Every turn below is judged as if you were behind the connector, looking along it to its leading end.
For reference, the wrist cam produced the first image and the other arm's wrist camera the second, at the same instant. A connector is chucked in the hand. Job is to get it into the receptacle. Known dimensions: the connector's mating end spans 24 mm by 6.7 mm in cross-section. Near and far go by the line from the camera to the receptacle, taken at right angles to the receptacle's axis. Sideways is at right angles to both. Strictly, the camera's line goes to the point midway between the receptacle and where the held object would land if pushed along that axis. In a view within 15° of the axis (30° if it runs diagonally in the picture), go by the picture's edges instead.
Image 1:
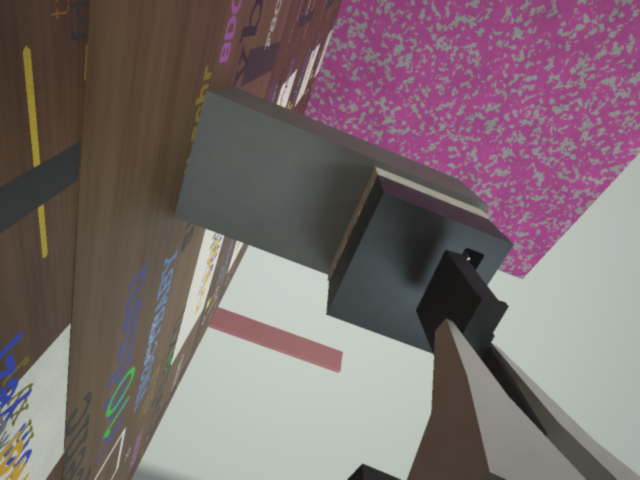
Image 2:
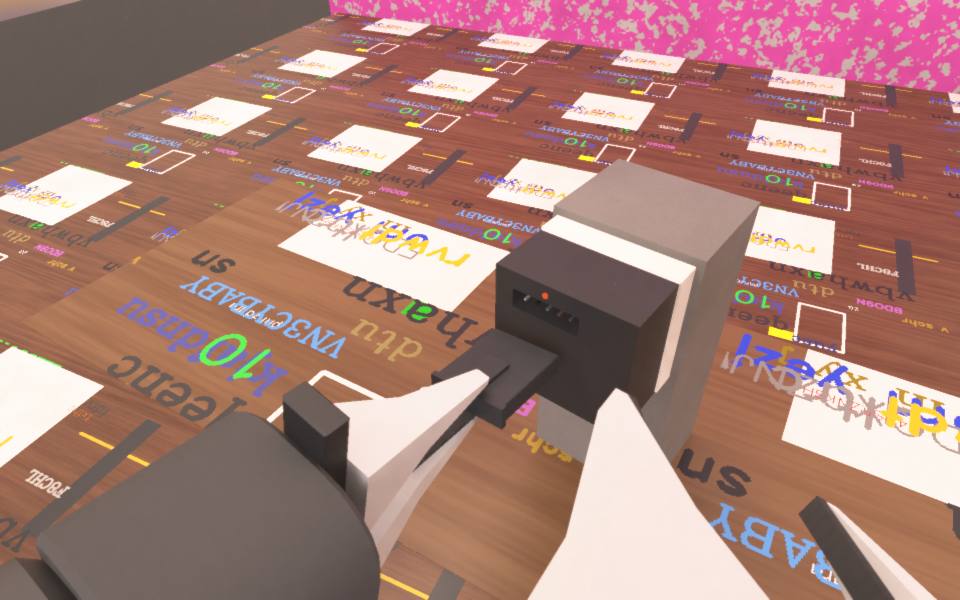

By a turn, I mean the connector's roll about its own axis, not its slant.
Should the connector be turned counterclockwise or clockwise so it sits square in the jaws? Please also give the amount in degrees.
clockwise, 13.7 degrees
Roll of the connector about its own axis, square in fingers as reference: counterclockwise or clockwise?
counterclockwise
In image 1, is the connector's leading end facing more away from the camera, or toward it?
away
